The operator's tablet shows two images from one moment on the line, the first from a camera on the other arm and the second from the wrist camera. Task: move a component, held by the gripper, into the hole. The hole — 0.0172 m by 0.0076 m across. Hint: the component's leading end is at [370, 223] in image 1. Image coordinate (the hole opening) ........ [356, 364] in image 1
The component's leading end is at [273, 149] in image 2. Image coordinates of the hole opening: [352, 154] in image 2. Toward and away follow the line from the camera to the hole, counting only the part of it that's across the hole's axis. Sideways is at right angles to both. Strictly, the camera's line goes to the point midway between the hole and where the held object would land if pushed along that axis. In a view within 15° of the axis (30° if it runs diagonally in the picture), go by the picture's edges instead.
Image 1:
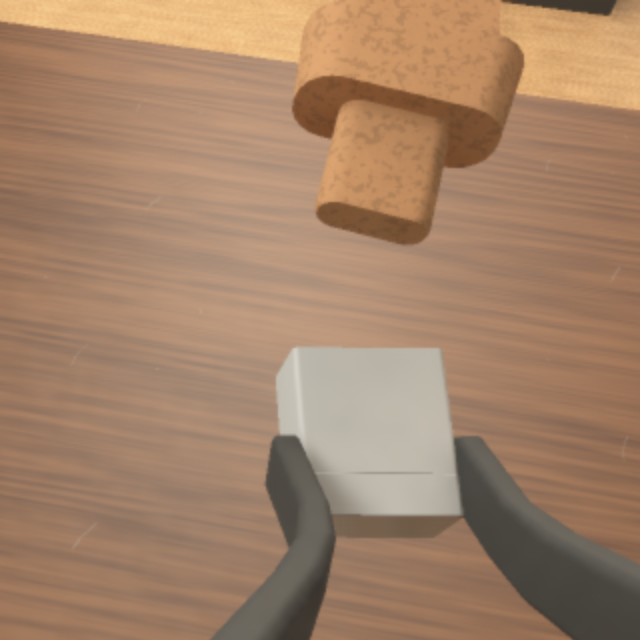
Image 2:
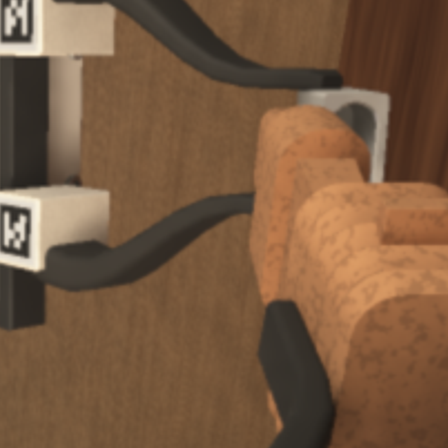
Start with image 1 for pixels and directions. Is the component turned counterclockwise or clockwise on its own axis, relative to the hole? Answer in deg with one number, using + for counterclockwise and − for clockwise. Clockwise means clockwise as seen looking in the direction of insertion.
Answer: 0

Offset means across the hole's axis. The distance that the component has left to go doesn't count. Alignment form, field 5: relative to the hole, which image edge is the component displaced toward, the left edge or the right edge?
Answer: Right edge

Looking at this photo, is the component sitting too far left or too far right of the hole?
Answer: It's sitting too far right.

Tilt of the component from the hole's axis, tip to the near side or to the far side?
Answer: near side

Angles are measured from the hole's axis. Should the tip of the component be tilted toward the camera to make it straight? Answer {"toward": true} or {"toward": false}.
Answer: {"toward": false}

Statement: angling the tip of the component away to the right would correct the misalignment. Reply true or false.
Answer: true

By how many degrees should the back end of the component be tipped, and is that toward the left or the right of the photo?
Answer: 15°, toward the left.

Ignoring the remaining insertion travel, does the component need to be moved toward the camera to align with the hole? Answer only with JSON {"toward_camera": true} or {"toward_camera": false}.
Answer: {"toward_camera": false}

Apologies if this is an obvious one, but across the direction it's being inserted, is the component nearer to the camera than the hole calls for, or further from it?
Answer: nearer
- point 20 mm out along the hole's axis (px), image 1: [343, 240]
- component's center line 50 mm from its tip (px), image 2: [349, 297]
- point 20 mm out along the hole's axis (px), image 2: [382, 165]
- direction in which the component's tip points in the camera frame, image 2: [0.02, -0.52, 0.85]
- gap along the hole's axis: 13.0 mm
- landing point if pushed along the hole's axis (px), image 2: [260, 143]
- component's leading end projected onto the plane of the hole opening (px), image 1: [380, 312]

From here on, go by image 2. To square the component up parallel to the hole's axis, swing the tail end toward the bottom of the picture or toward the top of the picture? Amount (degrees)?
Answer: up, 17°

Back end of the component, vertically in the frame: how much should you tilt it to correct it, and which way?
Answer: 17°, up

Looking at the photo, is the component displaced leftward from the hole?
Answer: Yes

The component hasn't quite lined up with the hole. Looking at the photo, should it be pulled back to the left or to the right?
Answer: It should be pulled back to the right.
